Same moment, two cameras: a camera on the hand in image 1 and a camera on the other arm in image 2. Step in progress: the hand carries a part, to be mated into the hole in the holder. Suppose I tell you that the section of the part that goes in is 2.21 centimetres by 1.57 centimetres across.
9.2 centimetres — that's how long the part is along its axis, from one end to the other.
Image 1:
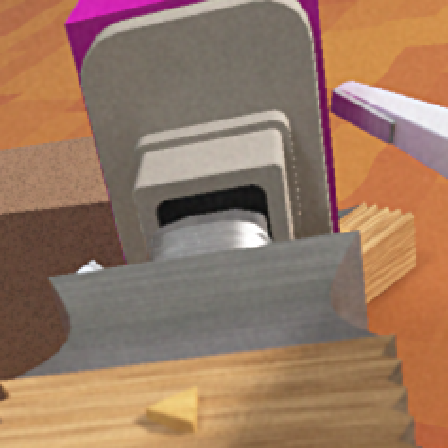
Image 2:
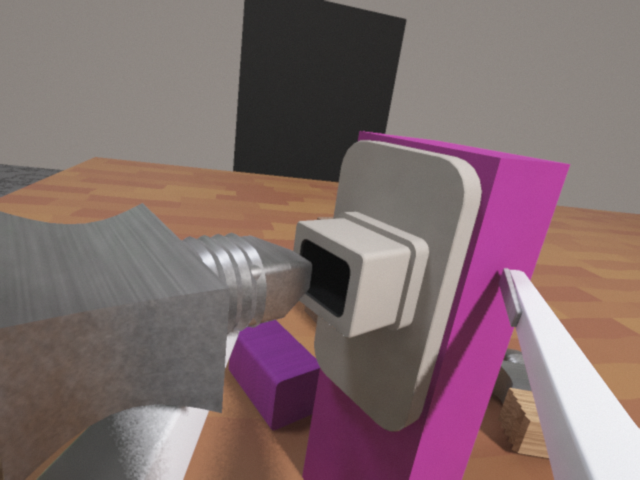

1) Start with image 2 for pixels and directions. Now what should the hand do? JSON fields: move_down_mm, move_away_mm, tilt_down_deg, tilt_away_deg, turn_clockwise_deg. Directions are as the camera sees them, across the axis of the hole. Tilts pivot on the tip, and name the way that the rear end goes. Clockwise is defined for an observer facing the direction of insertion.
{"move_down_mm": 3.2, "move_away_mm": 3.0, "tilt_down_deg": 0, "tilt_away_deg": 0, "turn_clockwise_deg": 0}
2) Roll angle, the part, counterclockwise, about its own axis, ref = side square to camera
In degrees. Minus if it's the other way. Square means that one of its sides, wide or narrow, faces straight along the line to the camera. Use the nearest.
-28
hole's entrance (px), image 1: (214, 228)
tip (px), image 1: (215, 230)
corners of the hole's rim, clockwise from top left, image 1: (156, 203), (262, 185), (272, 253), (170, 268)
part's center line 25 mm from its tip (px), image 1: (210, 292)
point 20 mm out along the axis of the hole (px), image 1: (211, 273)
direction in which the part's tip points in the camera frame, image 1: [0.16, -0.61, 0.78]
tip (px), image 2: (298, 269)
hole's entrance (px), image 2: (321, 276)
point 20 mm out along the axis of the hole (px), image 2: (262, 287)
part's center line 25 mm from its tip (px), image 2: (213, 283)
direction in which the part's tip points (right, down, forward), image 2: [0.78, -0.10, 0.61]
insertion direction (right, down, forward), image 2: [0.78, -0.09, 0.62]
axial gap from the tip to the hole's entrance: 9.6 mm
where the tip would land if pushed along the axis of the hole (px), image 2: (325, 265)
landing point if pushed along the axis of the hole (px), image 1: (216, 210)
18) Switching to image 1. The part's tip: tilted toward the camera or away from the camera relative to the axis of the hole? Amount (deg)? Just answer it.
0°
